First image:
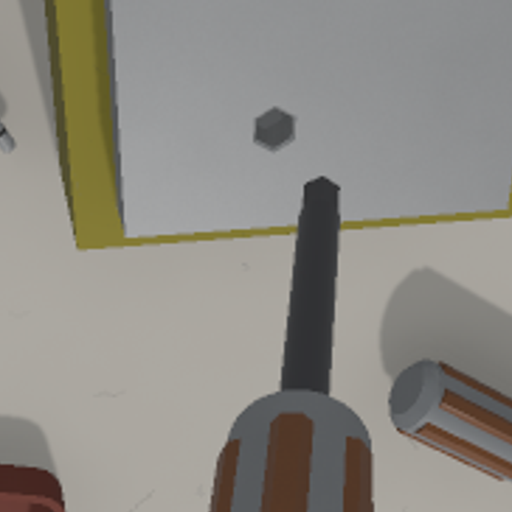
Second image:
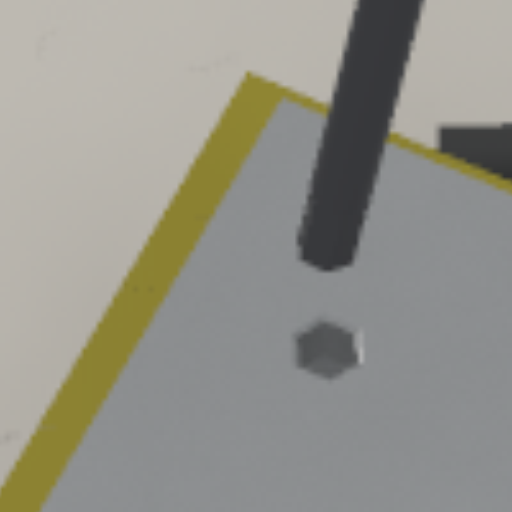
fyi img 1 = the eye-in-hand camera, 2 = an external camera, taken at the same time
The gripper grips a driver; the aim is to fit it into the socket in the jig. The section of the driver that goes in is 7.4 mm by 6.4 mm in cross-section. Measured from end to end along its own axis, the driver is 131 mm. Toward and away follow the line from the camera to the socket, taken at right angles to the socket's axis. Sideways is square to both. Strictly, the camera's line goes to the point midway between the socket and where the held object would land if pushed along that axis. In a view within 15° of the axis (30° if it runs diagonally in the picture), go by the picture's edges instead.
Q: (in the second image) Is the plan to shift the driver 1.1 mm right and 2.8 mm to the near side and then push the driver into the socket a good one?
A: Not yet. That move goes the wrong way. Tilt the driver's rear end 8° left and 14° to the near side, pivoting on its tip. Move the driver 1.1 mm right and 2.8 mm to the far side. Then slide it straight in.

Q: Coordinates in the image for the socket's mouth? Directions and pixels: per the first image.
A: [274, 129]

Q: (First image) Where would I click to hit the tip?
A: [321, 193]

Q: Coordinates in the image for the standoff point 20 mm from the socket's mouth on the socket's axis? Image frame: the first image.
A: [297, 178]

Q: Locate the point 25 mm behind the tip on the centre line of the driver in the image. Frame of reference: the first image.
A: [315, 260]

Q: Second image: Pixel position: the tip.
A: [324, 253]

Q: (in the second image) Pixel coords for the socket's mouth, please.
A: [327, 347]

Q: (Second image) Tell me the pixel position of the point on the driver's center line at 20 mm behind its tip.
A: [356, 132]

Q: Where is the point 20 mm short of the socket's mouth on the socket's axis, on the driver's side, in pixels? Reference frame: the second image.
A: [333, 262]

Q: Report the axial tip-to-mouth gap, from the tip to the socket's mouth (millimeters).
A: 26.4

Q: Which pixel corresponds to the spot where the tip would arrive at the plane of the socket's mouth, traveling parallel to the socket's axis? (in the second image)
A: [317, 366]

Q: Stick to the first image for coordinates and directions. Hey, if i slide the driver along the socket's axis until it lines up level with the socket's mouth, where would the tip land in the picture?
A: [290, 128]

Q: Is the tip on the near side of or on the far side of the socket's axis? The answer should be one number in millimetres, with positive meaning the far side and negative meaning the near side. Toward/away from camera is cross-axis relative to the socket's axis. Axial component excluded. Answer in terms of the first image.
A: +1.3
